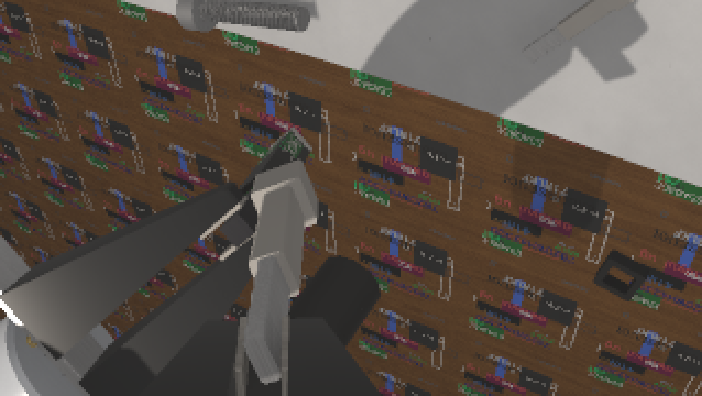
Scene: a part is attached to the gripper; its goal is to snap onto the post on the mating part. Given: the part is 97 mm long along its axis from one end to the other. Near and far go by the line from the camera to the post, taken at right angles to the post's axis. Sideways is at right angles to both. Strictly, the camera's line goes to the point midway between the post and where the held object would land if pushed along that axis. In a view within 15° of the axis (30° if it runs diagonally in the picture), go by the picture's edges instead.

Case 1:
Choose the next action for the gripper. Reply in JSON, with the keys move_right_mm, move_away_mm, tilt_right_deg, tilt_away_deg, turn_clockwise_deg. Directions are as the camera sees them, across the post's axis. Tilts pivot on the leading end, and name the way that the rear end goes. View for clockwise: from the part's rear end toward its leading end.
{"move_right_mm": -6.4, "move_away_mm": 21.4, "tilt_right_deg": -7, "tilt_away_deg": -2, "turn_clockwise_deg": -21}

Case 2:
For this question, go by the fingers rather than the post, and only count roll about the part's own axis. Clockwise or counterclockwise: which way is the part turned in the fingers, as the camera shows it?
counterclockwise

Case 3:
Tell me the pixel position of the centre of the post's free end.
(237, 231)

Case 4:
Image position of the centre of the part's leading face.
(287, 188)

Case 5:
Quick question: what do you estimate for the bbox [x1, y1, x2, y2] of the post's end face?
[219, 213, 255, 248]

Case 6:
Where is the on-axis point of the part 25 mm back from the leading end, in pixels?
(282, 220)

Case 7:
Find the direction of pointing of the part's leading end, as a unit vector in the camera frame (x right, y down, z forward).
[0.01, -0.35, 0.94]

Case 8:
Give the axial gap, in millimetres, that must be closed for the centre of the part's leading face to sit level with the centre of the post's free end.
3 mm

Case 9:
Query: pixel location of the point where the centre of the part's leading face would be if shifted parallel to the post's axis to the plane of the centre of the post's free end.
(288, 186)

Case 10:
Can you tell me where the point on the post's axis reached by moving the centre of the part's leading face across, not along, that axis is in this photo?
(235, 234)
